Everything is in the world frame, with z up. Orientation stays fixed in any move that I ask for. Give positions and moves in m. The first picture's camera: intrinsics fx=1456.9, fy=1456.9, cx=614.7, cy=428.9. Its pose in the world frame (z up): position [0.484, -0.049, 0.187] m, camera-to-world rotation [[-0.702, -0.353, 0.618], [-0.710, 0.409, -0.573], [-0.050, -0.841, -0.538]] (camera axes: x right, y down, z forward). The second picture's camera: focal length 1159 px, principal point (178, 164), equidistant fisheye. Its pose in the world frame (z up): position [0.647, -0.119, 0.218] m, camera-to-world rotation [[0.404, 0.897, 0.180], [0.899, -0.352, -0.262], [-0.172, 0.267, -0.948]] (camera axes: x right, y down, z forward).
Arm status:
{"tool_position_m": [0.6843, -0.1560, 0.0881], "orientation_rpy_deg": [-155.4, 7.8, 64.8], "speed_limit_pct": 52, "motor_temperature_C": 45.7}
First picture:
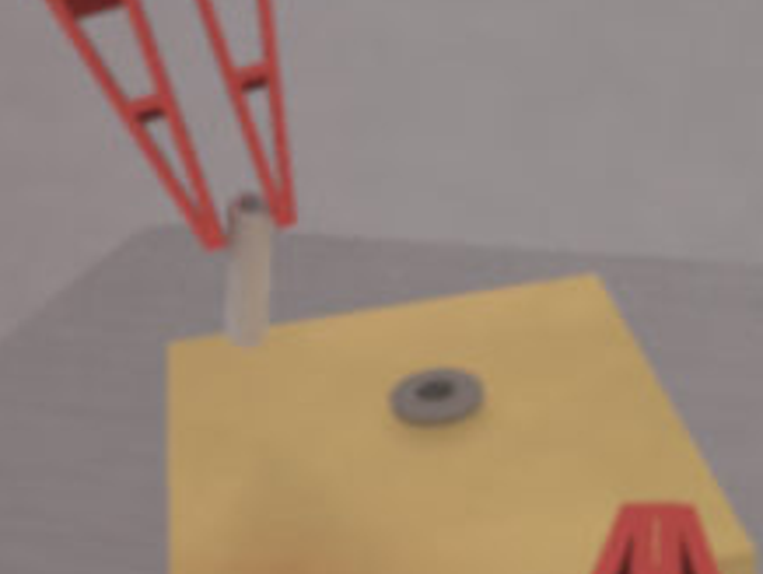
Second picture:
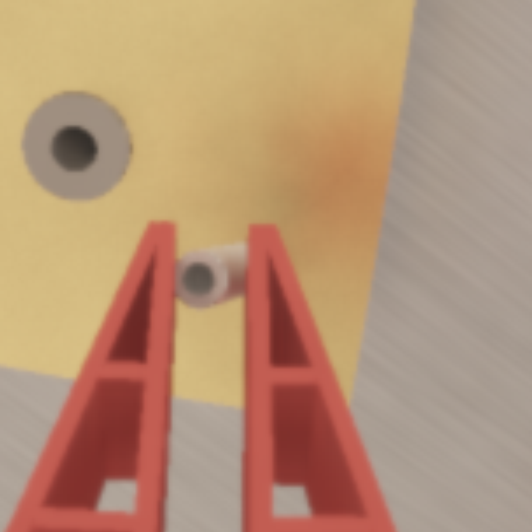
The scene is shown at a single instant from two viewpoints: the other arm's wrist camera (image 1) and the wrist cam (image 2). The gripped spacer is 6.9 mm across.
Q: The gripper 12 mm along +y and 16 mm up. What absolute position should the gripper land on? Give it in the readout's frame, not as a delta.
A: [0.6843, -0.1440, 0.1041]
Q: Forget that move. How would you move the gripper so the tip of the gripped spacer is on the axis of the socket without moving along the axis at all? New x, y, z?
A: [0.6611, -0.1780, 0.0881]
